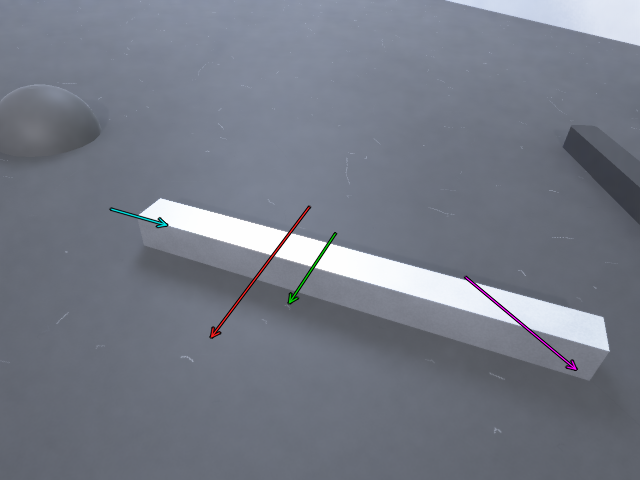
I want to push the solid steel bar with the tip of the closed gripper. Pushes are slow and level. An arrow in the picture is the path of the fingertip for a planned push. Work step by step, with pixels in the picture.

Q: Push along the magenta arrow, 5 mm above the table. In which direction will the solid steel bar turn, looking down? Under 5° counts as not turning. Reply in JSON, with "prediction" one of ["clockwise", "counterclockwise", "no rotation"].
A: Center of mass: (344, 276)
Path: (465, 277) to (575, 369)
Looking along the push, its line passes 54 mm left of the center of mass.
Pushing on the left turns it clockwise.
Answer: {"prediction": "clockwise"}
